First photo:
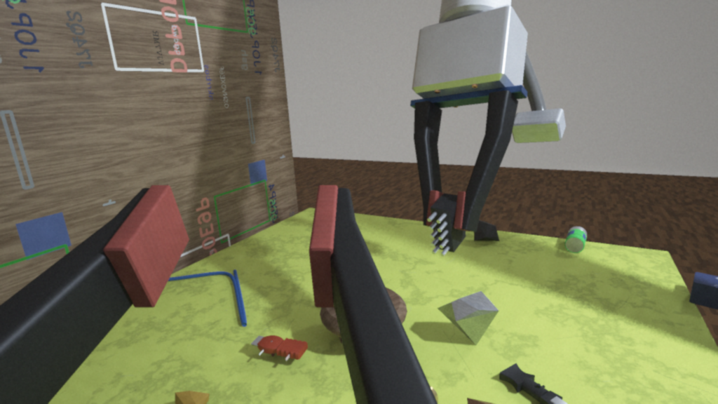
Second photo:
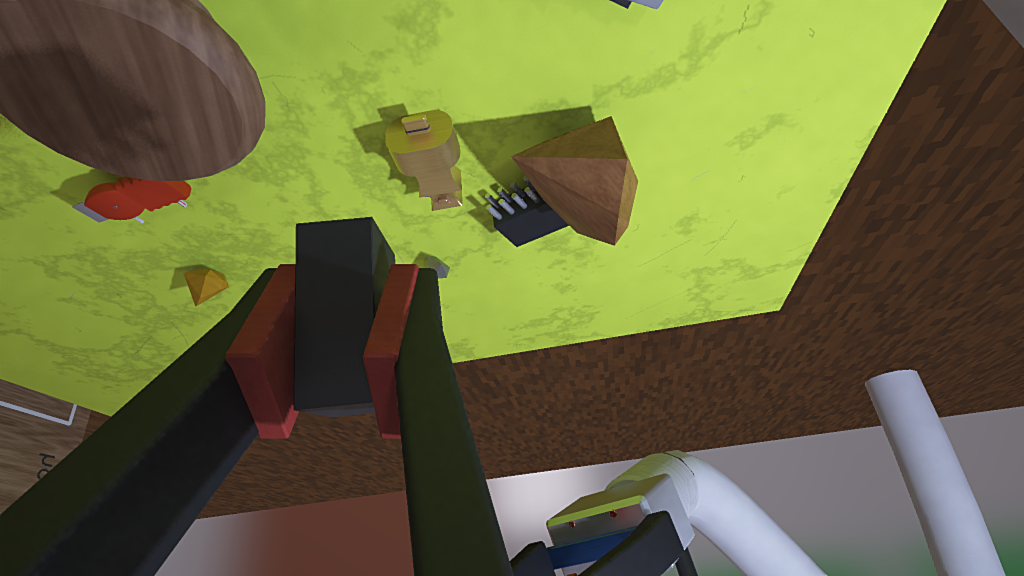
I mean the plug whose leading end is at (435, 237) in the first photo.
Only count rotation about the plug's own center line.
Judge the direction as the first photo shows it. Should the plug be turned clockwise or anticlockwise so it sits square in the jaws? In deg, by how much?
anticlockwise, 6 degrees

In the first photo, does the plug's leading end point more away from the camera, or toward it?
toward

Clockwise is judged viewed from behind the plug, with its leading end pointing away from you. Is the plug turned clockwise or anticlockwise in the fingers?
anticlockwise

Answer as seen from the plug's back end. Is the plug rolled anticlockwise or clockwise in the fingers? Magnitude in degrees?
anticlockwise, 6 degrees

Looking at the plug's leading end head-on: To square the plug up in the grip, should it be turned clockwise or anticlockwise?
anticlockwise
